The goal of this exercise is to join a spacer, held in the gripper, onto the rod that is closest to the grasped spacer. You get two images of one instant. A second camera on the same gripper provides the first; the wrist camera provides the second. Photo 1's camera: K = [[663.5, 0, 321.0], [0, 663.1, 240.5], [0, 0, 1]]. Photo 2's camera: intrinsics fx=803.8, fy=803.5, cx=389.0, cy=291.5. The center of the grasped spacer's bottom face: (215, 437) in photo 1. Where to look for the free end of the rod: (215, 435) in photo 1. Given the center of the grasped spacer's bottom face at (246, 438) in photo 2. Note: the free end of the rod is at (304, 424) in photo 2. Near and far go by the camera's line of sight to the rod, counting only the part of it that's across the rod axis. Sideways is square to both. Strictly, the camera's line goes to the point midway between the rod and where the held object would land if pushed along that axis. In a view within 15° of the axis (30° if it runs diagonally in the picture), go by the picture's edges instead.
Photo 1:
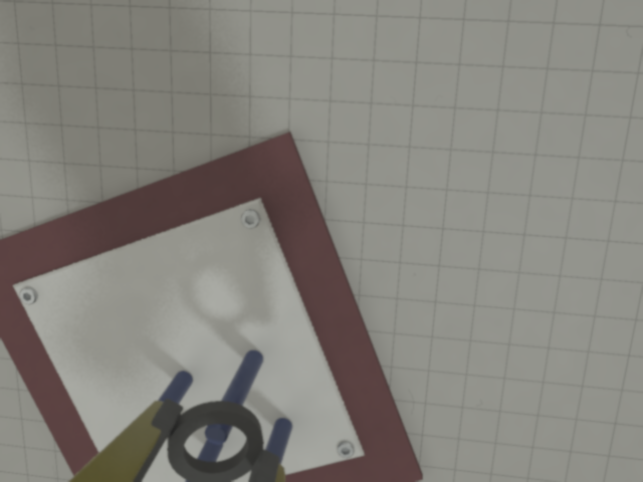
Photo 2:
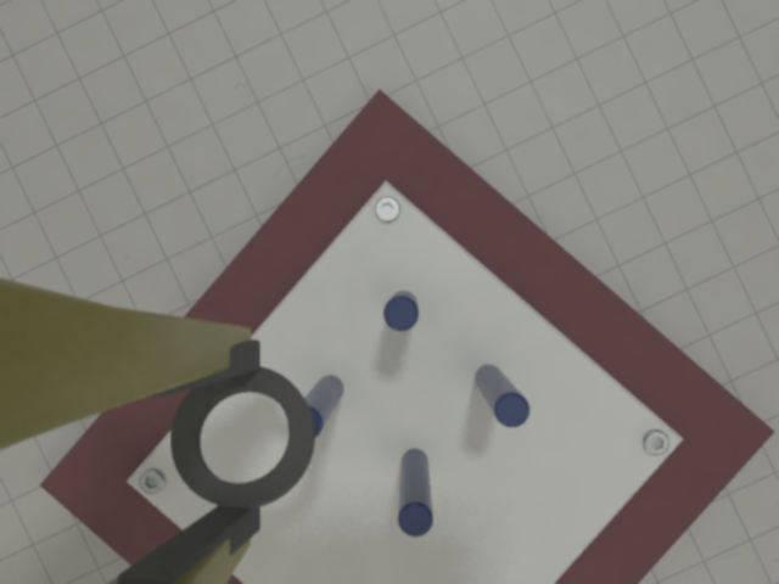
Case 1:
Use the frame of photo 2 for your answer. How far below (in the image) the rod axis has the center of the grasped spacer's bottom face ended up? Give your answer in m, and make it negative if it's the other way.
0.000
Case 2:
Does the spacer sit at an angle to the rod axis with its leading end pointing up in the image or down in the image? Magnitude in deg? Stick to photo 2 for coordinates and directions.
21 deg down
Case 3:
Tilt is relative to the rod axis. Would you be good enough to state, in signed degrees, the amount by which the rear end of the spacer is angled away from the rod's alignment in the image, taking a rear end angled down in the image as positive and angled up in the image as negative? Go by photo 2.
-21°
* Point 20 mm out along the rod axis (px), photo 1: (194, 476)
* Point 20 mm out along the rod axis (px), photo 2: (290, 444)
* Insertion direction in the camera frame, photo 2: [0.03, -0.02, 1.00]
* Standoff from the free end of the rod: 0.013 m
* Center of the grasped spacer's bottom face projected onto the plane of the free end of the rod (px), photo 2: (259, 424)
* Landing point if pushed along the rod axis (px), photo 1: (227, 412)
